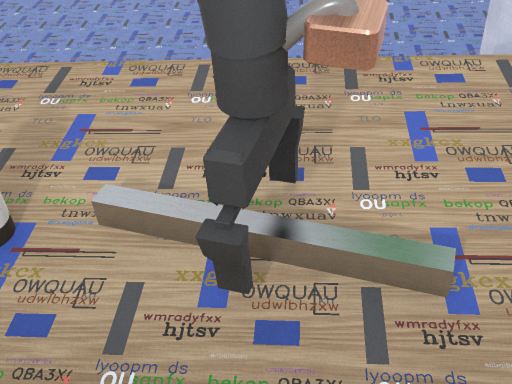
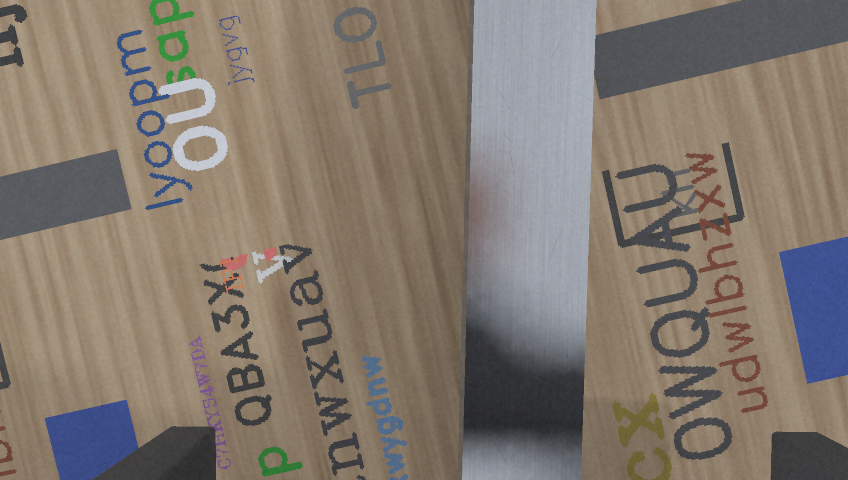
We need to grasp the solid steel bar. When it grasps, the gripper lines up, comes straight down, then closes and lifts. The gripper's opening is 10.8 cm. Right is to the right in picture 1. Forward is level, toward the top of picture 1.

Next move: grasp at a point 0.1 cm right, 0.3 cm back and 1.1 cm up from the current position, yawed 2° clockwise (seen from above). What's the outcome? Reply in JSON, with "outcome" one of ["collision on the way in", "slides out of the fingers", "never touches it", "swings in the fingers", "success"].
{"outcome": "never touches it"}

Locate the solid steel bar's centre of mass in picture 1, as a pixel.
(260, 235)
